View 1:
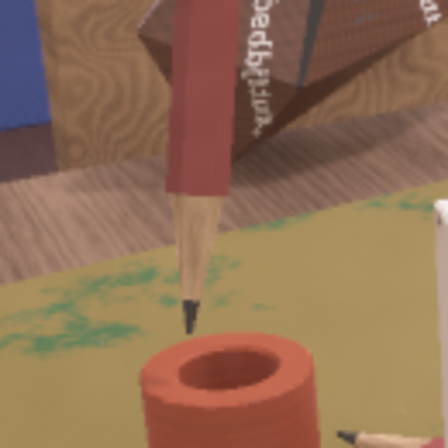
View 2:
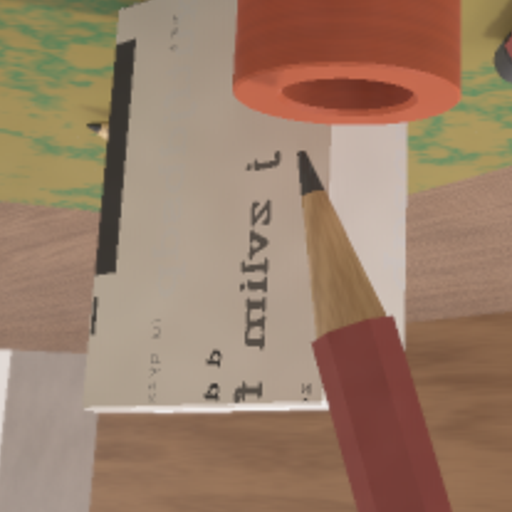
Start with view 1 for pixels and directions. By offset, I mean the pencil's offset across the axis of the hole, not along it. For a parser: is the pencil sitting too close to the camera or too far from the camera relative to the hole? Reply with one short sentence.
It is too close to the camera.

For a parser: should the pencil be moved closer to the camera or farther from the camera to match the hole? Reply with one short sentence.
It should be moved farther from the camera.

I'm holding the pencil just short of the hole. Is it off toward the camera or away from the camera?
It's off toward the camera.

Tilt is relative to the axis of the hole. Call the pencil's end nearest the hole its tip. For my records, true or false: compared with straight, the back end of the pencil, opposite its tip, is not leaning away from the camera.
False

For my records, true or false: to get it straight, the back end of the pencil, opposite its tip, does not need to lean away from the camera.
True

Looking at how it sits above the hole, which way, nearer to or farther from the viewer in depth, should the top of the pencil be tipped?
Toward the viewer

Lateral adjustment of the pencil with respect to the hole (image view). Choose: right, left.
Right

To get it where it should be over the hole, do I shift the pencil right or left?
right

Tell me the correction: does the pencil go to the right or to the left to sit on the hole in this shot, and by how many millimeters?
To the right, 5.6 millimeters

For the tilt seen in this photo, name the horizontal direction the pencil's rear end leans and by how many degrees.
Right, 9°

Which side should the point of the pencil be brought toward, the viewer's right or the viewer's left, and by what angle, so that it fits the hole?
The viewer's right, 9°

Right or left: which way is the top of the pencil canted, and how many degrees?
Right, 9 degrees
